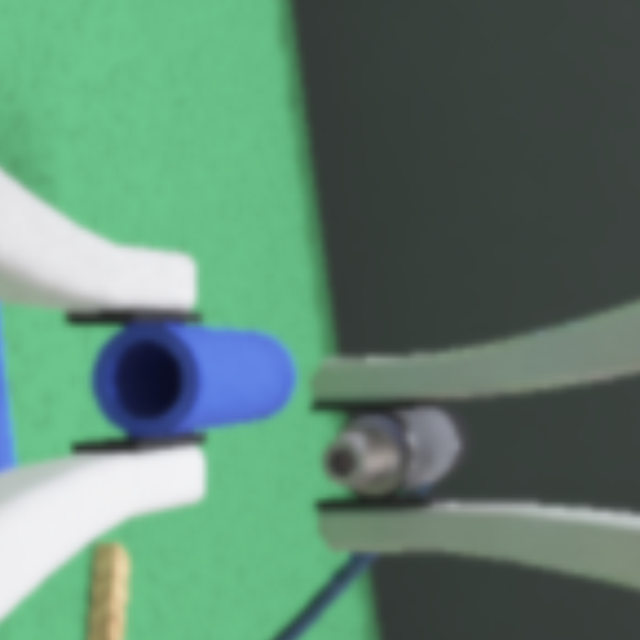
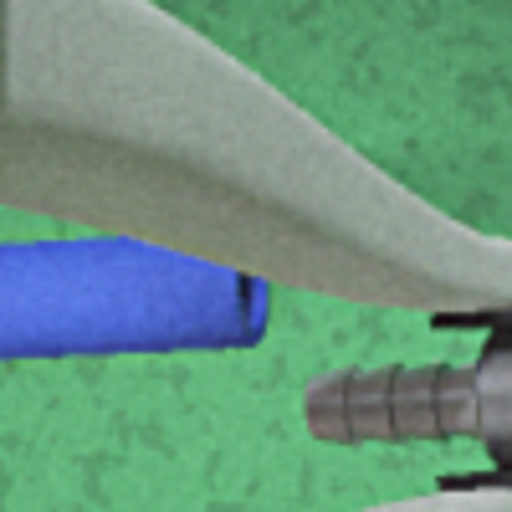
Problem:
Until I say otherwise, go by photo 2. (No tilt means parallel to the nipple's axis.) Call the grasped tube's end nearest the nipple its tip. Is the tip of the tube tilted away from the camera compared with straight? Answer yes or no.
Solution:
yes

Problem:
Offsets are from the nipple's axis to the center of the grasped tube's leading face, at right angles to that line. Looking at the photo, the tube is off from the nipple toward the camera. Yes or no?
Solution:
No

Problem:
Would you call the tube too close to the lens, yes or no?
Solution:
No

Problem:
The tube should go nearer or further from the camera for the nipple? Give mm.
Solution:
Nearer, 8.8 mm.

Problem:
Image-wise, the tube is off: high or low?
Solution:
High

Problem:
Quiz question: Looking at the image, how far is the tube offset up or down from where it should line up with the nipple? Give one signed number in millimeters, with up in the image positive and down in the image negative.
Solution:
+10.8 mm
